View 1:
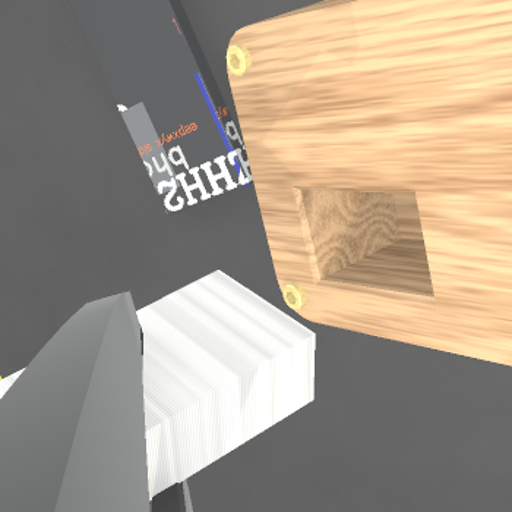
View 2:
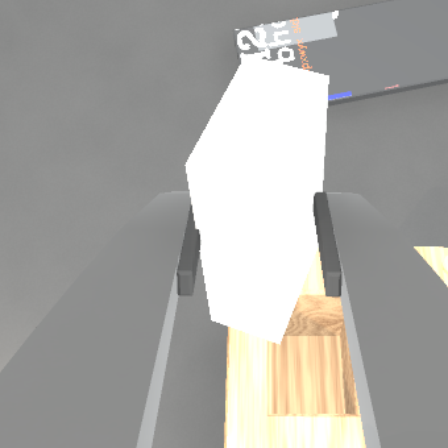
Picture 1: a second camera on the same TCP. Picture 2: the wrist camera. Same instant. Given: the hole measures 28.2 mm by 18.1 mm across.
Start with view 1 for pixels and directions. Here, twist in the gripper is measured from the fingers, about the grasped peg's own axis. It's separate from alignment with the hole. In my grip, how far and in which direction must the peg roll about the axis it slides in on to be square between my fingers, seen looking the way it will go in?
21° counterclockwise
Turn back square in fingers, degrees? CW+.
-21°
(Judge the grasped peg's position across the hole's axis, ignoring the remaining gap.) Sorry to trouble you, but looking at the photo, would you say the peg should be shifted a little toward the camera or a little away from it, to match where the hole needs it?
toward
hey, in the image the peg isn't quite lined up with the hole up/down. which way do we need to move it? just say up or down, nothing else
up
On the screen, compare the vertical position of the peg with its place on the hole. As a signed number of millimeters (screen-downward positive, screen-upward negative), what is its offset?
+6.8 mm
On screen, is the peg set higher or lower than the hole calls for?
lower
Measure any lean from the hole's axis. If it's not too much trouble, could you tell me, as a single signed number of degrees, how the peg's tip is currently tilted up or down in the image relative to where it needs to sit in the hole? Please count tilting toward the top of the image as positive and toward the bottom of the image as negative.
+2°
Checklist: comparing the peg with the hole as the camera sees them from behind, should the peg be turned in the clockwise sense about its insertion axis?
No
